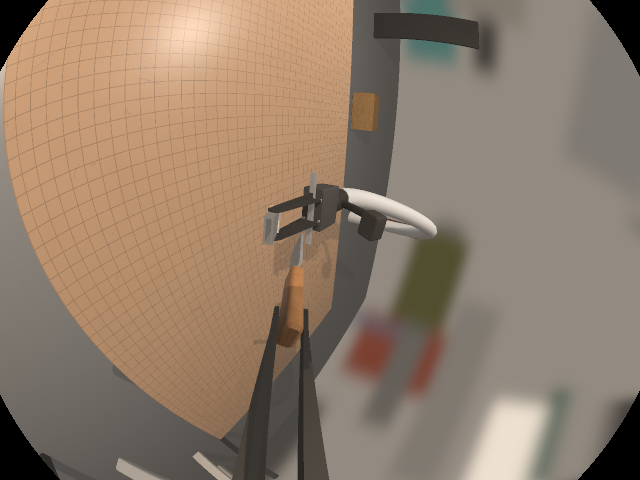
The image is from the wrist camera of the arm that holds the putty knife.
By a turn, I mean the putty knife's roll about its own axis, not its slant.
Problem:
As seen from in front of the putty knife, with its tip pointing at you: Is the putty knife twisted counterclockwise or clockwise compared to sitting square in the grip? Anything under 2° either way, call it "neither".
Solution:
counterclockwise
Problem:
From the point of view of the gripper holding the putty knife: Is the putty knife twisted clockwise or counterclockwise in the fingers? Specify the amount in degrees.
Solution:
clockwise, 19°
